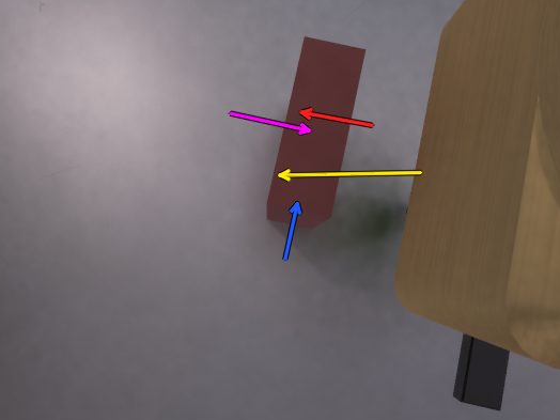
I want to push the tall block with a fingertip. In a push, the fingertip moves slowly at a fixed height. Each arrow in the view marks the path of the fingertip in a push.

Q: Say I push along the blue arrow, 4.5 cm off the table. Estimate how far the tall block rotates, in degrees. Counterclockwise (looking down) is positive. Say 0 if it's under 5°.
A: 0
